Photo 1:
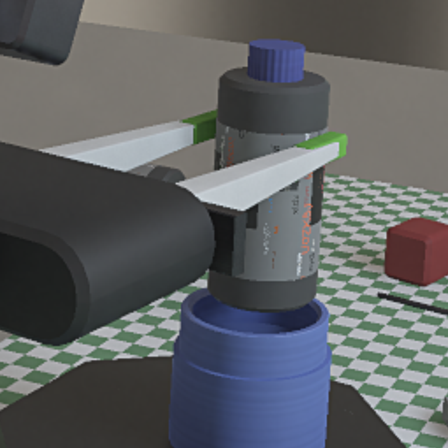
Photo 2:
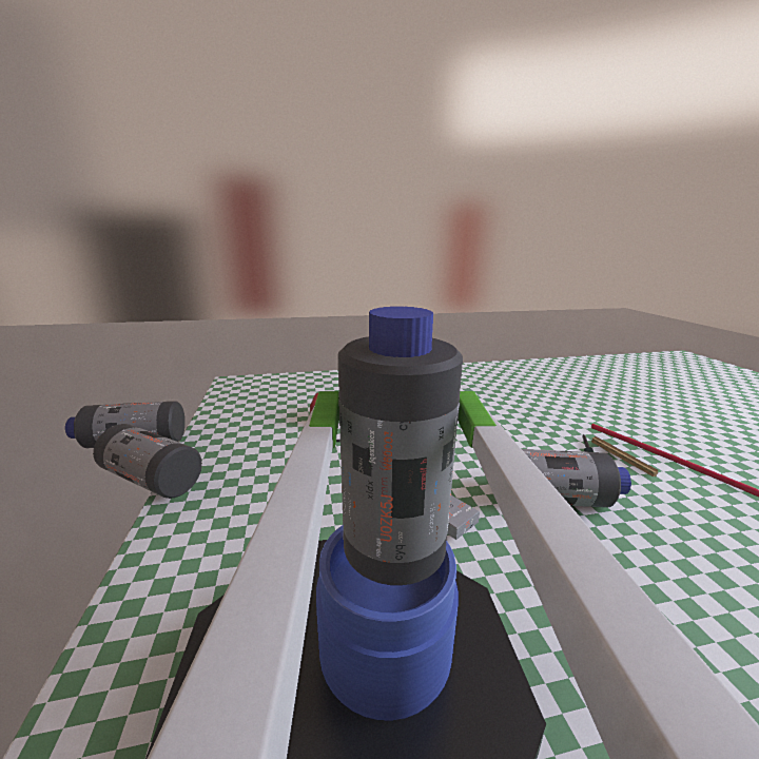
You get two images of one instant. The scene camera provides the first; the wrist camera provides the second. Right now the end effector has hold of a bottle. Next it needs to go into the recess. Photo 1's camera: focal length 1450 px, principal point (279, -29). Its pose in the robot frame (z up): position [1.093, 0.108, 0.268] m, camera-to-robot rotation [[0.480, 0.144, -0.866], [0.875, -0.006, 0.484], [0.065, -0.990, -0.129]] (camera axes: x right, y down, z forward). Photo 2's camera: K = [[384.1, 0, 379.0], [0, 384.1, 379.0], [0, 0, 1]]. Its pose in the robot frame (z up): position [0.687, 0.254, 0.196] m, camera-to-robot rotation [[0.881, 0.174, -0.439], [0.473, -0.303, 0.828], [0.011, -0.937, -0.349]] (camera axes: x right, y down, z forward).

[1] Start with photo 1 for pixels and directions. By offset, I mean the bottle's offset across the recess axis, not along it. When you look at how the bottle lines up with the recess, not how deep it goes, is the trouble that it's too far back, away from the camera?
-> No
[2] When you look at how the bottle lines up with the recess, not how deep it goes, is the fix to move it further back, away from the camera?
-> Yes
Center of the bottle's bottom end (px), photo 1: (261, 294)
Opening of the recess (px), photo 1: (255, 308)
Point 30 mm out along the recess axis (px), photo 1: (260, 231)
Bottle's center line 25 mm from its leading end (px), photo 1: (265, 230)
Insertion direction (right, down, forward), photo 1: [-0.07, 0.99, 0.13]
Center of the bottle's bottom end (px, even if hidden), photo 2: (394, 546)
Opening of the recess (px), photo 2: (387, 557)
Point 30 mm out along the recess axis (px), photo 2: (389, 497)
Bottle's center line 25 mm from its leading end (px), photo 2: (395, 495)
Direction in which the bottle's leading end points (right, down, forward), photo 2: [-0.01, 0.94, 0.35]
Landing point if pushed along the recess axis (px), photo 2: (394, 557)
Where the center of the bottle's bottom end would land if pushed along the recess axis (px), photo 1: (260, 310)
